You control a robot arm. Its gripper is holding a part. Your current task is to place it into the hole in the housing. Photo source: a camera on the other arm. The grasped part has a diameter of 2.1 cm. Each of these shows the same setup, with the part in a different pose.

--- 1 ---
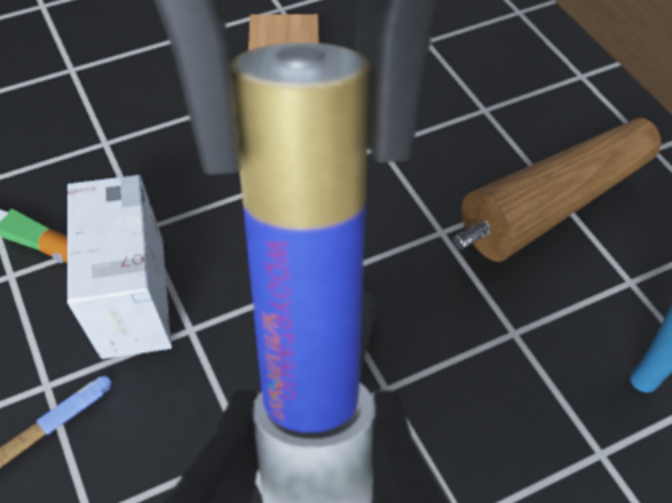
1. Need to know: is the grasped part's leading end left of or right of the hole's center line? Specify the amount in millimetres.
Left, 0.7 mm
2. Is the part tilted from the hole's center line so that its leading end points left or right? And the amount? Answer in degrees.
0 degrees
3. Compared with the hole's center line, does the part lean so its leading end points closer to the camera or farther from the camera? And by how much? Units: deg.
Farther, 3 degrees
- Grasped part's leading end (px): (311, 398)
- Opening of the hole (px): (314, 406)
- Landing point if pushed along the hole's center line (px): (311, 418)

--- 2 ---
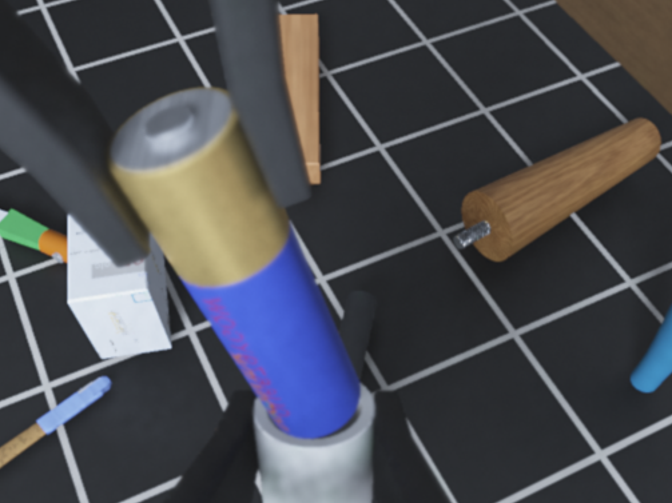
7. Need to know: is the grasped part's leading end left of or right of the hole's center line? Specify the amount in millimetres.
Right, 0.4 mm
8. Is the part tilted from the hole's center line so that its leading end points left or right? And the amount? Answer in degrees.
Right, 16 degrees
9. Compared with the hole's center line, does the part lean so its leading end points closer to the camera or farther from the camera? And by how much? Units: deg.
Farther, 13 degrees
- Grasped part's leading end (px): (315, 399)
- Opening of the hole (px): (314, 406)
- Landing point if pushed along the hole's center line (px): (316, 412)

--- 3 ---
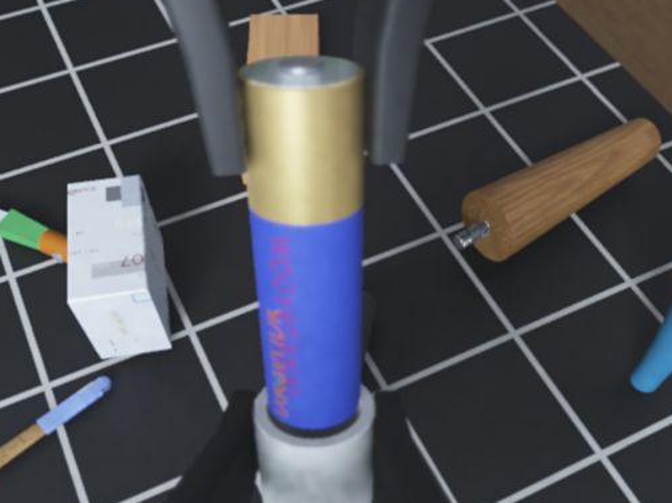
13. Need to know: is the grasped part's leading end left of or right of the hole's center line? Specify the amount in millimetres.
0.0 mm
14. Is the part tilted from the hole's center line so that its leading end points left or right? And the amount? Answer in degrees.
0 degrees
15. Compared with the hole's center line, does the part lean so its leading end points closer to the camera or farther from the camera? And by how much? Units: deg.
0 degrees
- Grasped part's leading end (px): (314, 398)
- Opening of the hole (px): (314, 406)
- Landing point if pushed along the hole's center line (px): (314, 407)

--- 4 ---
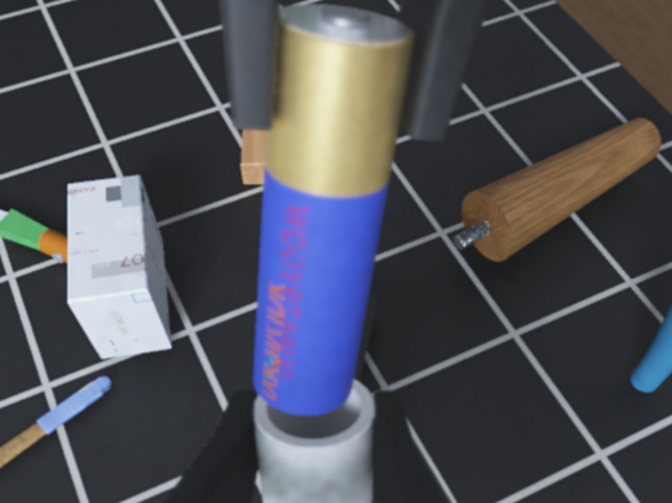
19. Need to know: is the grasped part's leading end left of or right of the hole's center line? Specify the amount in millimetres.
Left, 2.2 mm
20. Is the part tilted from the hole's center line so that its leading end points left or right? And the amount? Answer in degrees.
Left, 7 degrees
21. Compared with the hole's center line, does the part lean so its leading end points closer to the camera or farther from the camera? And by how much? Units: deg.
Farther, 2 degrees
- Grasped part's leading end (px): (303, 382)
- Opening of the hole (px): (314, 406)
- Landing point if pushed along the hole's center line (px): (305, 423)

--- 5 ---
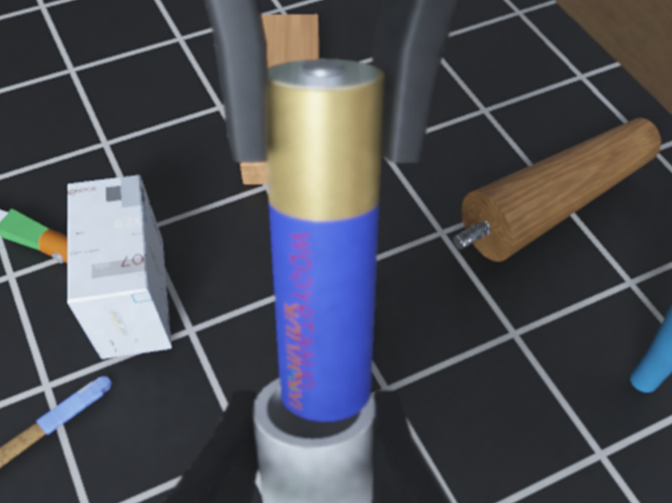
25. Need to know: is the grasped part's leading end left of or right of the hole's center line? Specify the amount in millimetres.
Right, 2.8 mm
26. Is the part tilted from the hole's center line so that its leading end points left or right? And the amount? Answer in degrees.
Left, 1 degree
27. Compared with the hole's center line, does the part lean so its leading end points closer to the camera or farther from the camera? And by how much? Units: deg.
Closer, 1 degree
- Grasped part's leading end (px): (325, 392)
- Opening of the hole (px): (314, 406)
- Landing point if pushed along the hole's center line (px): (325, 395)
